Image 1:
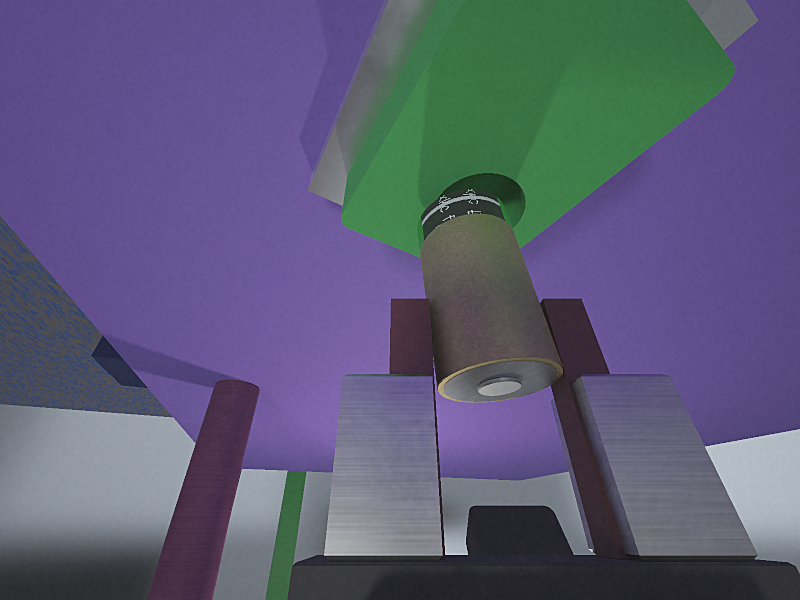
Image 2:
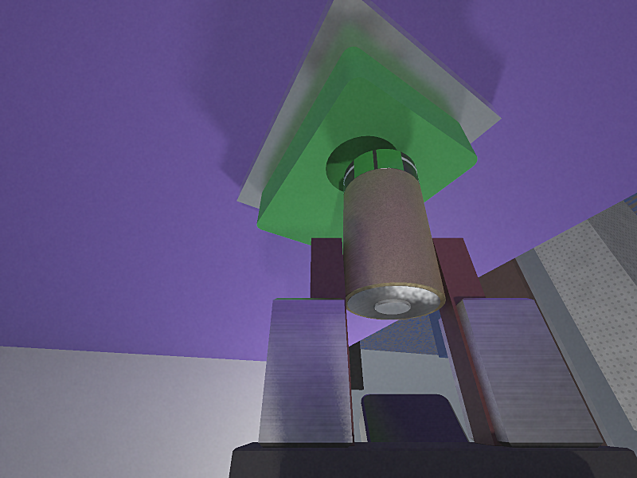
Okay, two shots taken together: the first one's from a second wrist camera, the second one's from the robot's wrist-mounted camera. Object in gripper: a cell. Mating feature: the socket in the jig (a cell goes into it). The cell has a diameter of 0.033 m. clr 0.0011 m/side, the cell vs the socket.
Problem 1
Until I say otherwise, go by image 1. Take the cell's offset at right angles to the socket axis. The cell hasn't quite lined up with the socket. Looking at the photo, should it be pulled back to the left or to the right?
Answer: It should be pulled back to the right.

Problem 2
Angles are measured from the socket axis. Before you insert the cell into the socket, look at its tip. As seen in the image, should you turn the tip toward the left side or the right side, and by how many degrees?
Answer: The right side, 3.3 degrees

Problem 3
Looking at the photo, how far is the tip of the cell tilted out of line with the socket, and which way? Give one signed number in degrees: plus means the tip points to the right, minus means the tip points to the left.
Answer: -3.3°
